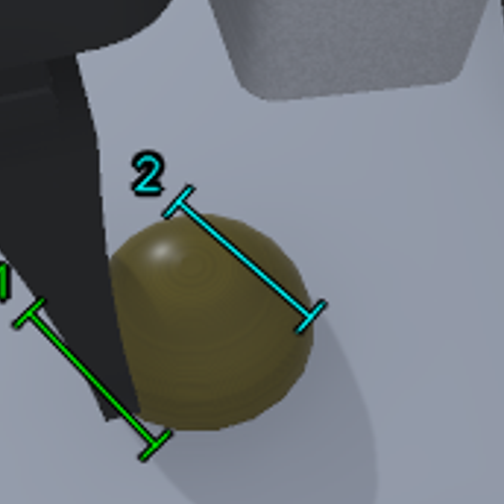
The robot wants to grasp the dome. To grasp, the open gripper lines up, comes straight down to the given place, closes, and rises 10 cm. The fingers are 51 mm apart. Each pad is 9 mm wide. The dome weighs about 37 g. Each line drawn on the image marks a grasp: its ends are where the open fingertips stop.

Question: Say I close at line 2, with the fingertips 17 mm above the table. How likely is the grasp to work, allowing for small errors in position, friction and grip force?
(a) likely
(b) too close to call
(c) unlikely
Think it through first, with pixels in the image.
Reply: Open fingertips: [178, 201] and [310, 317]
Way in: clear.
The fingers overlap it by 11 mm from their tips.
They meet a corner or a slope.
That's too steep for friction to hold.
Answer: c
